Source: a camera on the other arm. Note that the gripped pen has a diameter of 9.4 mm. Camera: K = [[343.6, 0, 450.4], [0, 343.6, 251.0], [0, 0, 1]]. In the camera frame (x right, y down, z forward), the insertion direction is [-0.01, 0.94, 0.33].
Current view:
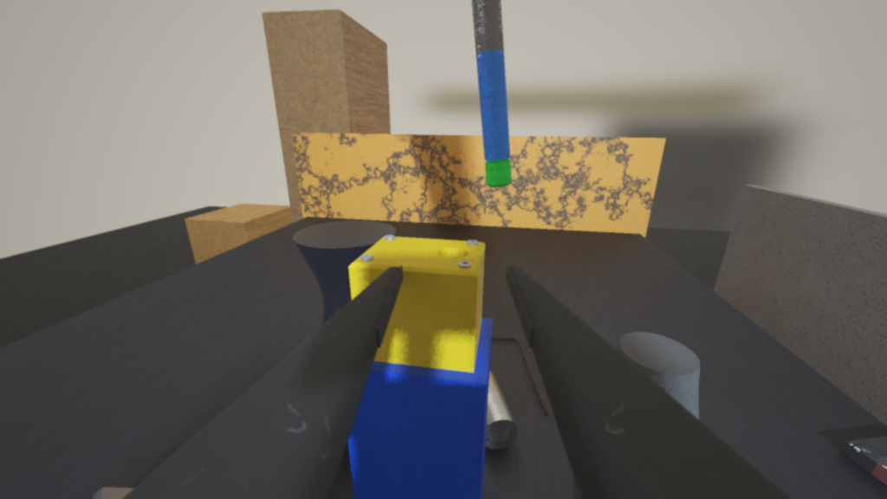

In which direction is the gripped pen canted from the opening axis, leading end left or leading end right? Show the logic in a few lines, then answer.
Leading end at (499, 185)
50 mm back along its center line: (488, 34)
If it were straight, that would be at (508, 31)
The difference has a component of 19.4 px left
At about 3.06 px/mm, that's 19.4 / 3.06 = 6.3 mm
Its tail end leans asin(6.3 / 50) = 7° that way, so its leading end points right
Final answer: Right
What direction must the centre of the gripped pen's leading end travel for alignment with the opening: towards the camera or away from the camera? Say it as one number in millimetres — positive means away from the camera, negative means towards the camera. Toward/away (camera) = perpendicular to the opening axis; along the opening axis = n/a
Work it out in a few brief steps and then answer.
Leading end at (499, 185), opening at (453, 253)
Gap along the axis ≈ 30.0 mm
Pushed straight in, it lands at (494, 260)
Its miss has a component of 5.9 px towards the camera
Scale that way ≈ 0.83 px/mm
Offset = 5.9 / 0.83 = 7.1 mm
Final answer: 7.1
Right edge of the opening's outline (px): (468, 253)
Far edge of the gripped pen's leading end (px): (498, 184)
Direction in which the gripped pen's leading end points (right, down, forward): [0.11, 0.95, 0.29]
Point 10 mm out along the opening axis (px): (453, 230)
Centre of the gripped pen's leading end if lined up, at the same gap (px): (454, 182)
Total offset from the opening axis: 18.8 mm
